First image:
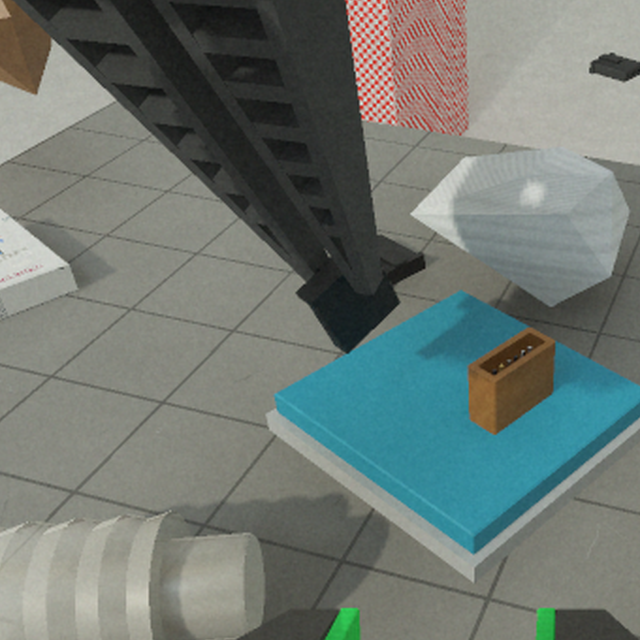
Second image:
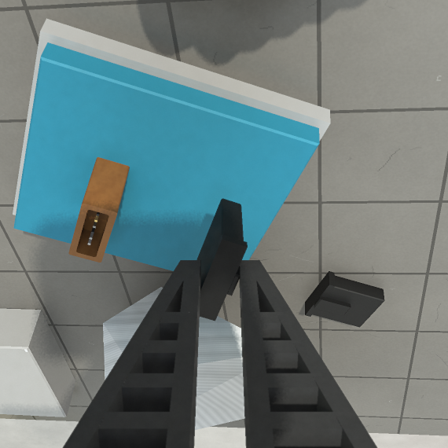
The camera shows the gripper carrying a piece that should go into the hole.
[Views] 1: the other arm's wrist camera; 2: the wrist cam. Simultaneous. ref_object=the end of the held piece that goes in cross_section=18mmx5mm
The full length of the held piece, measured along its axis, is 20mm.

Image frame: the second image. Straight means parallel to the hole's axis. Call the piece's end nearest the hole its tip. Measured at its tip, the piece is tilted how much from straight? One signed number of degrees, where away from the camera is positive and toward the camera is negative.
+21°
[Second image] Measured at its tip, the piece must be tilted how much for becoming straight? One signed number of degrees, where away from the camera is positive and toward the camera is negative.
-21°
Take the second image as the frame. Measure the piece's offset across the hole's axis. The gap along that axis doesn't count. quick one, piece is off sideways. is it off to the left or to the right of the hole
to the right
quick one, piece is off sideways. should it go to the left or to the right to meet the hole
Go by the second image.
to the left
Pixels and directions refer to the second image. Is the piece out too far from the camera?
No
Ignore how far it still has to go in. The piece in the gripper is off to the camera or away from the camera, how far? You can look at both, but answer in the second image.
To the camera, 16.3 mm.
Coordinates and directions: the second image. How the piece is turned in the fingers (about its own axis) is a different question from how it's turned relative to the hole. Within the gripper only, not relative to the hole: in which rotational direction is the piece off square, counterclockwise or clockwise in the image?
Clockwise
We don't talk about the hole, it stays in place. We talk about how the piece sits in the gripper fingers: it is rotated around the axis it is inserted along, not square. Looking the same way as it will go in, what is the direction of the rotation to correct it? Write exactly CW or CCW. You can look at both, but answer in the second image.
CCW
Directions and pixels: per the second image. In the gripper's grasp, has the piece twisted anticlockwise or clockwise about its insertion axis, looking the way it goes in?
Clockwise
